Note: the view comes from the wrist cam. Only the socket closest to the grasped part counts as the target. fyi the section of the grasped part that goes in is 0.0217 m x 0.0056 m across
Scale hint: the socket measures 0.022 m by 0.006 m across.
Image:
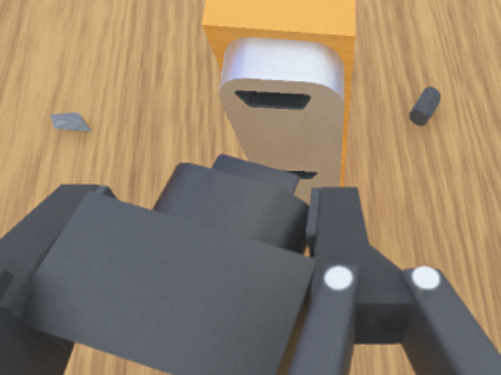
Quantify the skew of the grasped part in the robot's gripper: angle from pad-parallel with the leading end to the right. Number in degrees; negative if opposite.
17
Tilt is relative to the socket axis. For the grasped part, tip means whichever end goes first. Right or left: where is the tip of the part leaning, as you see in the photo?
right
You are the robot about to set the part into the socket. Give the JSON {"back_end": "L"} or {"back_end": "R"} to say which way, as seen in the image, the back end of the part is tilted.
{"back_end": "L"}
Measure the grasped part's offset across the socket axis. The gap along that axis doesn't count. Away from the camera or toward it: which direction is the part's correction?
Away from the camera.
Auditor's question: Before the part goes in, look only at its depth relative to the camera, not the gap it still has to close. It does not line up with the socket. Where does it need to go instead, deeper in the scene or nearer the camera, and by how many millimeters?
Deeper in the scene, 12 mm
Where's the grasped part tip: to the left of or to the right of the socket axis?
left
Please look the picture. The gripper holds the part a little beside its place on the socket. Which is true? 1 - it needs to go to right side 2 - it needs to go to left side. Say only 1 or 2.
1
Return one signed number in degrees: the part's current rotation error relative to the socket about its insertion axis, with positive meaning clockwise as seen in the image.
-4
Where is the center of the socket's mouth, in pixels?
(274, 100)
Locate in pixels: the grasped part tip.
(262, 169)
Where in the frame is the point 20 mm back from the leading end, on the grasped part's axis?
(229, 240)
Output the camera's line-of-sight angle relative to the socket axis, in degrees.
50 degrees
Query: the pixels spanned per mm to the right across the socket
3.3
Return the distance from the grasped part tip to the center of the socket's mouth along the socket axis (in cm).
3.2 cm
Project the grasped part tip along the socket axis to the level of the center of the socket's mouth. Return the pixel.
(271, 71)
